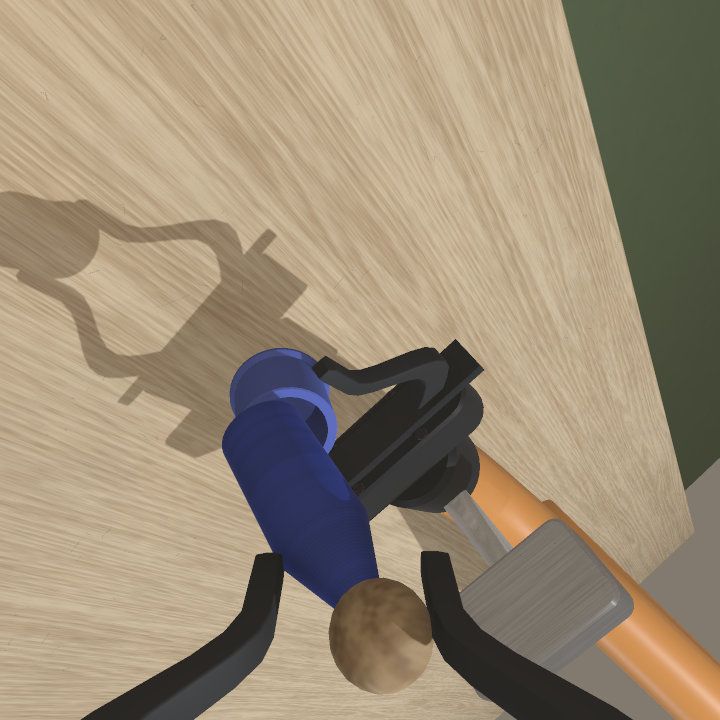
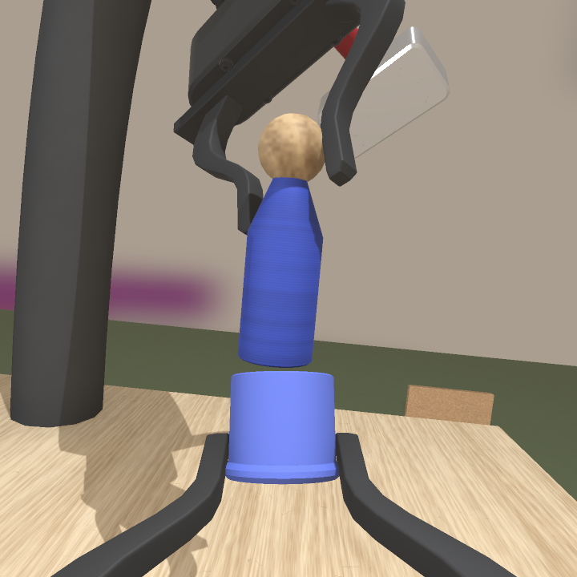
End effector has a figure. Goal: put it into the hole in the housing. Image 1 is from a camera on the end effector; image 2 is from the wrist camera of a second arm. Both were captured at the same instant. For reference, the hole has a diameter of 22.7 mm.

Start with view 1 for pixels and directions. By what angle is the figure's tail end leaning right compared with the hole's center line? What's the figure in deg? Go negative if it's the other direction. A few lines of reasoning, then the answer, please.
Leading end at (262, 433)
50 mm back along its center line: (353, 587)
If it were straight, that would be at (277, 571)
The difference has a component of 73.9 px right
At about 5.19 px/mm, that's 73.9 / 5.19 = 14.2 mm
Its tail end leans asin(14.2 / 50) = 16° that way, so its leading end points left
Answer: 16
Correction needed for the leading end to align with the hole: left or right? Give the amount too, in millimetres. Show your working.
Leading end at (262, 433), hole at (287, 433)
Gap along the axis ≈ 6.0 mm
Pushed straight in, it lands at (260, 422)
Its miss has a component of 24.9 px left
Scale that way ≈ 3.67 px/mm
Offset = 24.9 / 3.67 = 6.8 mm
Answer: right, 6.8 mm
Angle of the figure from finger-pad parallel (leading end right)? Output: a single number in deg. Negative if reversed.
-28
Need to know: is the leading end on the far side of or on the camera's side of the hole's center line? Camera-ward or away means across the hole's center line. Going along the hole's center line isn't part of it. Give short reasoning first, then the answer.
View 1: leading end at (262, 433), hole at (287, 433)
View 2: leading end at (274, 358), hole at (282, 376)
Let g be the gap along the axis, d the offset away from view 1's camera, and s the offset to the right in view 1
s ≈ -6.8 mm
In view 1 it looks -1.3 mm out along the axis: 0.52 g + 0.85 d + 0.03 s = -1.3
In view 2 it looks 5.2 mm out along the axis: 1.0 g + 0.07 d + 0.06 s = 5.2
Solving: g = 6.0 mm, d = -4.9 mm
Answer: camera's side
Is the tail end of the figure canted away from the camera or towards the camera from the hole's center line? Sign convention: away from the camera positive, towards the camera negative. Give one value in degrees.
14
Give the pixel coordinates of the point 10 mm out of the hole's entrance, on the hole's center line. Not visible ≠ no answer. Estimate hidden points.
(291, 452)
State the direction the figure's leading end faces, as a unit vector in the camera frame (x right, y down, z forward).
[-0.48, -0.53, 0.70]
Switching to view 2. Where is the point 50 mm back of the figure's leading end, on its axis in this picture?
(289, 188)
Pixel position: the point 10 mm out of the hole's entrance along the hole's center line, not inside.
(282, 340)
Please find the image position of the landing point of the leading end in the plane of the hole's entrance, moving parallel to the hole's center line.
(274, 378)
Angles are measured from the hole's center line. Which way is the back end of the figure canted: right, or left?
It's canted right.
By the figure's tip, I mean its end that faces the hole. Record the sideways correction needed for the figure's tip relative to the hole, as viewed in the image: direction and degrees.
Right, 5°
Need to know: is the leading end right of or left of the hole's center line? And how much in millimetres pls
left, 2.2 mm
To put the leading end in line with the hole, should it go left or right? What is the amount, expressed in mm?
right, 2.2 mm
